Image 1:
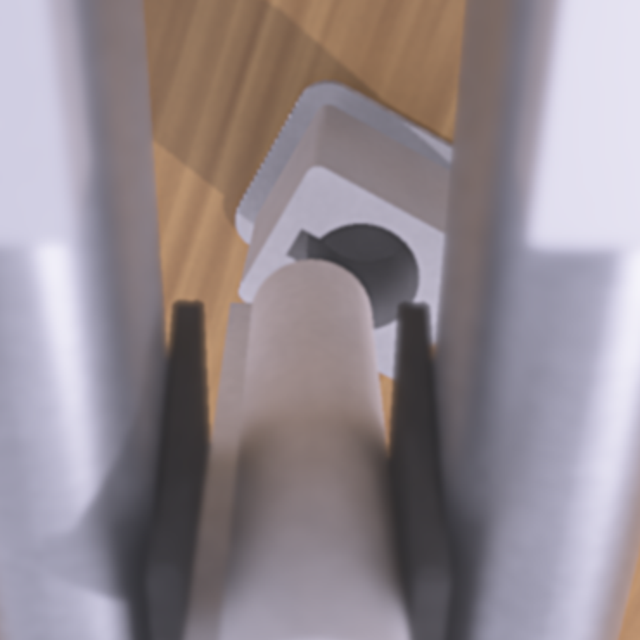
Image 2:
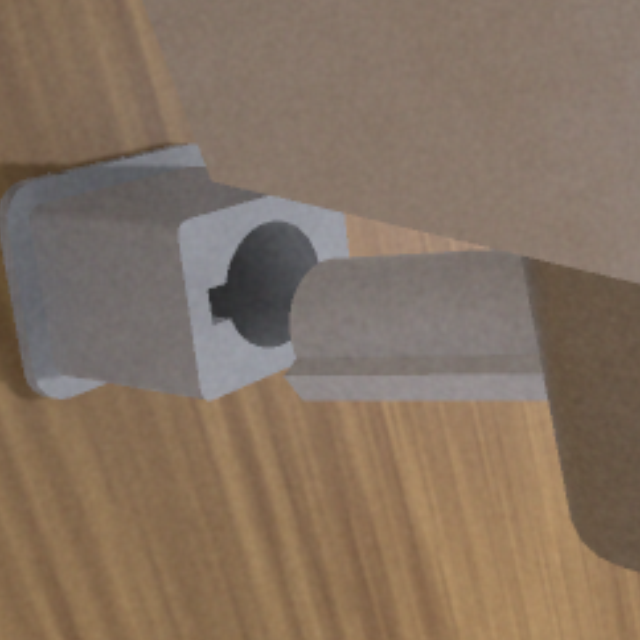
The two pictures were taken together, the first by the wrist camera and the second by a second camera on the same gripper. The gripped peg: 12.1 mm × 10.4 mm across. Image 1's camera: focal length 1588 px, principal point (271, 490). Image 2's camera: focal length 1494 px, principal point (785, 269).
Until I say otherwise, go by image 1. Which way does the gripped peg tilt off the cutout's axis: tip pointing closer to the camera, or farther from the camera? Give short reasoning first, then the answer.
If it were straight, the gripped peg would be seen about 26° from end-on
It's seen about 19° from end-on
Its back end leans 26 - 19 = 7° closer to the camera, so its tip points farther from the camera
Final answer: farther

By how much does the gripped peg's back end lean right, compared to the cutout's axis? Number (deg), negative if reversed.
3

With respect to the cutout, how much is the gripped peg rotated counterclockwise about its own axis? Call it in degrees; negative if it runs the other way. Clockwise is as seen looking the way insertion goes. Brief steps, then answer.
Across its tip, its midline runs from (246, 315) to (374, 316)
Matched to the cutout, that would run from (254, 286) to (366, 345)
So it's rolled about 29° counterclockwise
Final answer: 29

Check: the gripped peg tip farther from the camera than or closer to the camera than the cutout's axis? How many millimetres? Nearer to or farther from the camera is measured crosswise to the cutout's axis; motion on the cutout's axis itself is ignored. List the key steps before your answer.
Image 1: tip at (310, 316), cutout at (360, 278)
Image 2: tip at (334, 324), cutout at (274, 284)
Let g be the gap along the axis, d the offset away from image 1's camera, and s the offset to the right in image 1
s ≈ -4.0 mm
In image 1 it looks 3.6 mm out along the axis: 0.41 g + 0.91 d + 0.03 s = 3.6
In image 2 it looks 4.8 mm out along the axis: 0.72 g + 0.48 d + 0.5 s = 4.8
Solving: g = 9.6 mm, d = -0.2 mm
Final answer: closer, 0.2 mm

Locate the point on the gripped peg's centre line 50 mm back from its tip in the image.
(312, 602)

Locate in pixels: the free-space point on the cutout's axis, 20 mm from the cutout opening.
(352, 381)

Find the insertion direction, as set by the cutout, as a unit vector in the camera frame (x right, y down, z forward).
[0.08, -0.53, 0.84]

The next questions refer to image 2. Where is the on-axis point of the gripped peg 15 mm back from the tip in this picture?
(484, 319)

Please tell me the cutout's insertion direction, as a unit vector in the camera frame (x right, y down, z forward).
[-0.90, -0.09, 0.43]

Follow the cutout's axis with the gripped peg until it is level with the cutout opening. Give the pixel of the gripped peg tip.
(242, 311)

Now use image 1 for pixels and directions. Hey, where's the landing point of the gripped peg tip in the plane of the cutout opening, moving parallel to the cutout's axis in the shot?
(317, 269)

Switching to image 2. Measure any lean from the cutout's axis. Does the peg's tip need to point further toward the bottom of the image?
No

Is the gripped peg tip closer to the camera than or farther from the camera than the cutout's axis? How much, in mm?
closer, 3.1 mm

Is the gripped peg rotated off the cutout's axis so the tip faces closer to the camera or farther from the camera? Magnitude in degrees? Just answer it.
farther, 3 deg

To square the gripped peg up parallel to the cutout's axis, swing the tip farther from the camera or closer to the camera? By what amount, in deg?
closer, 3 deg
